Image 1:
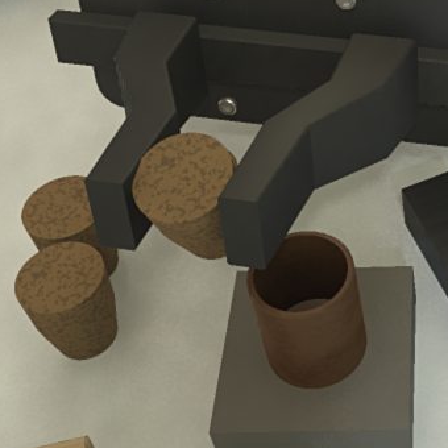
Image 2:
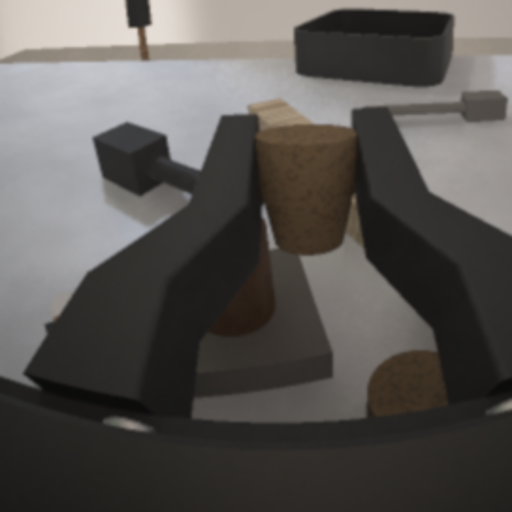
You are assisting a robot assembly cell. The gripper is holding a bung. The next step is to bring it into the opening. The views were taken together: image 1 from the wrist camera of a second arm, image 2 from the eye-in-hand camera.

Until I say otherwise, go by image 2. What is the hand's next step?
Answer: Swing the bung's top 3° to the left and 14° nearer to the camera, pivoting on its bottom. Move the bung 20 mm to the left and 10 mm further from the camera. Then slide it straight in.
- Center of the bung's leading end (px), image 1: (216, 228)
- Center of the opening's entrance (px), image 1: (300, 272)
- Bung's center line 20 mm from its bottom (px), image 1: (187, 185)
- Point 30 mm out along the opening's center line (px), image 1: (278, 176)
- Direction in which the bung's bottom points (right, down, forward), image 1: [0.12, 0.54, 0.84]
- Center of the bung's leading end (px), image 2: (309, 239)
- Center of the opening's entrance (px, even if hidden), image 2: (218, 229)
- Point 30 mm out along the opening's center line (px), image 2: (199, 111)
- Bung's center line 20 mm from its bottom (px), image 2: (306, 150)
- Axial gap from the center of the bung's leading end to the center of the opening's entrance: 2 mm
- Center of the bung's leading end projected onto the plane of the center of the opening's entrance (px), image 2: (309, 246)
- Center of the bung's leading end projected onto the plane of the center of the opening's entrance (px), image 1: (218, 234)
